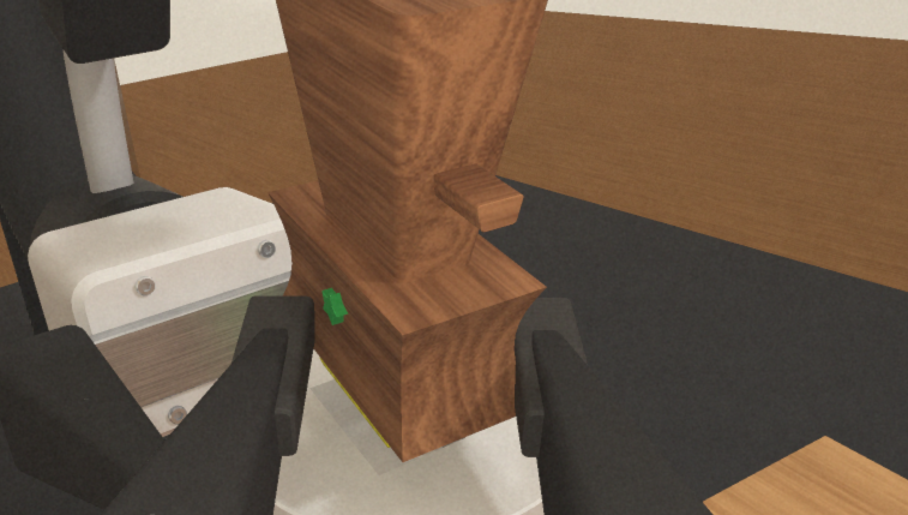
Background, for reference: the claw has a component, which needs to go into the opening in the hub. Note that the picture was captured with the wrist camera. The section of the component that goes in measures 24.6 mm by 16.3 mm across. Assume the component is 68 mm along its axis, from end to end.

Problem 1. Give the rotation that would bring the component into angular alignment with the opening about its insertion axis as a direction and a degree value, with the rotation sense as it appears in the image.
anticlockwise 2 deg
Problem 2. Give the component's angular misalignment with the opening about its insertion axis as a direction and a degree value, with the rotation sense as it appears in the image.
clockwise 2 deg
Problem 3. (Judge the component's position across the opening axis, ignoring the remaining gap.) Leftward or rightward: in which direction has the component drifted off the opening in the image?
Rightward
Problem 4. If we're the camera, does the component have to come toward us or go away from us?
away from us
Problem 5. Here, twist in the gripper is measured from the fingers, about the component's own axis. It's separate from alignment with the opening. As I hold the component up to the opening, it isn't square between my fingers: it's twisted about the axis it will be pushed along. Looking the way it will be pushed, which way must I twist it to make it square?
Clockwise
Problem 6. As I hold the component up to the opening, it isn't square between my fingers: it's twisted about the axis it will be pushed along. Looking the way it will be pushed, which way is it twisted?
Counterclockwise
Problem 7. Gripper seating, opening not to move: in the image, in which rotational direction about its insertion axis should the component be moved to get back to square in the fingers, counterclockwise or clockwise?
Clockwise
